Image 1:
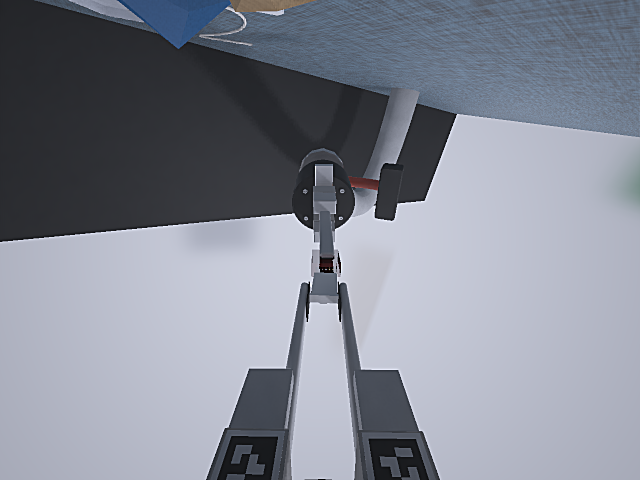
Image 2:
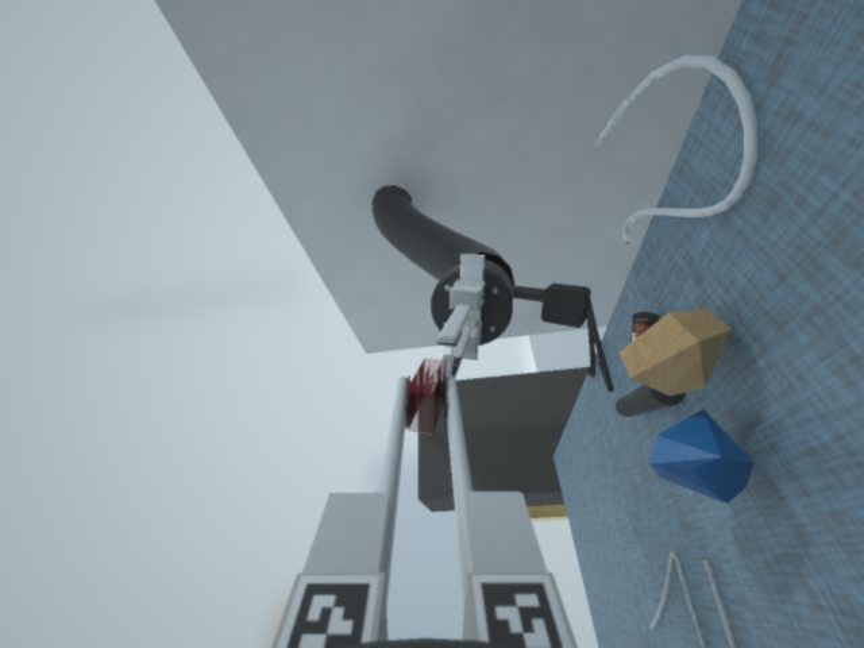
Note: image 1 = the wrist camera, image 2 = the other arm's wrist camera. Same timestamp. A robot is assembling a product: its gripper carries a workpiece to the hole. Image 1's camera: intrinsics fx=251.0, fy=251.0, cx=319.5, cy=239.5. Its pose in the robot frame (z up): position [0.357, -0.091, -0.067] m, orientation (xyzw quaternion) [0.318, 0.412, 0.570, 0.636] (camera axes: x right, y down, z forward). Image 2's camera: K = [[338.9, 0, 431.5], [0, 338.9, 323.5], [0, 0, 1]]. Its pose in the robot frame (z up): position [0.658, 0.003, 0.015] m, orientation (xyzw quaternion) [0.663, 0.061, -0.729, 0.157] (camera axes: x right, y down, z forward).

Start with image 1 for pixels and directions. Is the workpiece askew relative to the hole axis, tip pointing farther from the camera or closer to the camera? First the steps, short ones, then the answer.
If it were straight, the workpiece would be seen about 27° from end-on
It's seen about 34° from end-on
Its tail end leans 34 - 27 = 7° farther from the camera, so its tip points closer to the camera
Answer: Closer
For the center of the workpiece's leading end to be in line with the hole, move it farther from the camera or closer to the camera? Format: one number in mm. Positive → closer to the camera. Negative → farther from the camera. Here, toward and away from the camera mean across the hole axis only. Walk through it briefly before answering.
Image 1: tip at (325, 275), hole at (326, 270)
Image 2: tip at (446, 368), hole at (435, 378)
Let g be the gap along the axis, d the offset away from image 1's camera, and s the offset to the right in image 1
s ≈ -0.7 mm
In image 1 it looks 3.5 mm out along the axis: 0.44 g + 0.9 d = 3.5
In image 2 it looks 7.5 mm out along the axis: 0.51 g - 0.24 d + 0.83 s = 7.5
Solving: g = 14.4 mm, d = -3.1 mm
Answer: -3.1
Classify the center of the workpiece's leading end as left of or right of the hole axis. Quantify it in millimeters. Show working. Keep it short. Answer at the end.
Tip at (325, 275), hole at (326, 270)
Gap along the axis ≈ 14.3 mm
Pushed straight in, it lands at (324, 266)
Its miss has a component of 0.9 px left
Scale that way ≈ 1.37 px/mm
Offset = 0.9 / 1.37 = 0.7 mm
Answer: 0.7 mm left
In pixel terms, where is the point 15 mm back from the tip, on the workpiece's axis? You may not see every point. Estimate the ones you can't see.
(324, 289)
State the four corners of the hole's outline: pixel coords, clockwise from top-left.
(315, 267), (337, 266), (336, 273), (315, 273)
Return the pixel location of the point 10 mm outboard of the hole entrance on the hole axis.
(326, 276)
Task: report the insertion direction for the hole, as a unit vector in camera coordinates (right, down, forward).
[-0.01, -0.33, 0.94]
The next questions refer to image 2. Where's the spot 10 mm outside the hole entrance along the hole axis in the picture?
(439, 369)
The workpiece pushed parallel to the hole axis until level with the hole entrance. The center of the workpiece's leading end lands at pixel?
(441, 381)
